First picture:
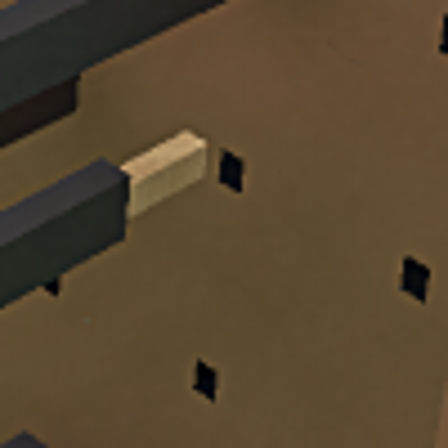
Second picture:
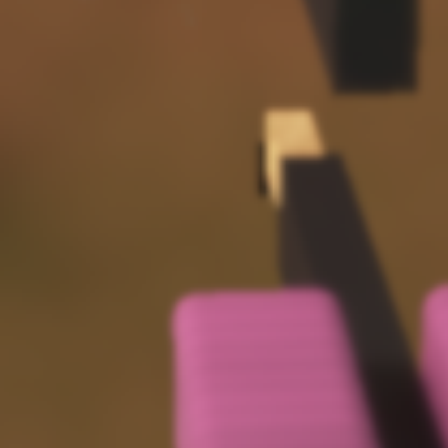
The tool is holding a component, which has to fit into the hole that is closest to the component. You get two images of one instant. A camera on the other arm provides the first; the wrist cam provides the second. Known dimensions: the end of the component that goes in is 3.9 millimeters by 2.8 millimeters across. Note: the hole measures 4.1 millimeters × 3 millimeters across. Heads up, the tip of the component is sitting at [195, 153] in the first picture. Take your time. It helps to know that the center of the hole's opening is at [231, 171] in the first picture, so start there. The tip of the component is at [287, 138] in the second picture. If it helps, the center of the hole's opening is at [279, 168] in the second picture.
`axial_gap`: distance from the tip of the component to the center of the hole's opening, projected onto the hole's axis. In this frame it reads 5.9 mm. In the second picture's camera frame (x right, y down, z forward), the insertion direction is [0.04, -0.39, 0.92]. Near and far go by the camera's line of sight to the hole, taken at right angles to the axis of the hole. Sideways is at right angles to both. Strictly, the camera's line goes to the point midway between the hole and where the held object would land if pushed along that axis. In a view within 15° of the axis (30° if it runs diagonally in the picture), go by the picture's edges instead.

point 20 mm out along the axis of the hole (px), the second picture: [311, 295]
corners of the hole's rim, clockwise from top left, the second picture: [257, 141], [301, 140], [301, 195], [258, 196]
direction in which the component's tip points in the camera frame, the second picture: [0.02, -0.39, 0.92]
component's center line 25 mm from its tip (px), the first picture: [16, 251]
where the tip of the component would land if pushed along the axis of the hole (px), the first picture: [235, 132]
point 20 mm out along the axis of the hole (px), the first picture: [92, 246]
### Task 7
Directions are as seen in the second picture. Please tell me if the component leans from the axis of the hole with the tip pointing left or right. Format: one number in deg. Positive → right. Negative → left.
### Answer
-1
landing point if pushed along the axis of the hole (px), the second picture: [278, 106]
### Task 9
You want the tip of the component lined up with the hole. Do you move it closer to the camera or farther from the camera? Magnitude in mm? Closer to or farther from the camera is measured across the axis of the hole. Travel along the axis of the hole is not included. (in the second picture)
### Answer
farther, 4.5 mm
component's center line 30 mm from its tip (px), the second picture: [350, 347]
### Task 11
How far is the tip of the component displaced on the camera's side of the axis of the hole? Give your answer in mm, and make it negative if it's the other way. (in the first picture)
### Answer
3.3
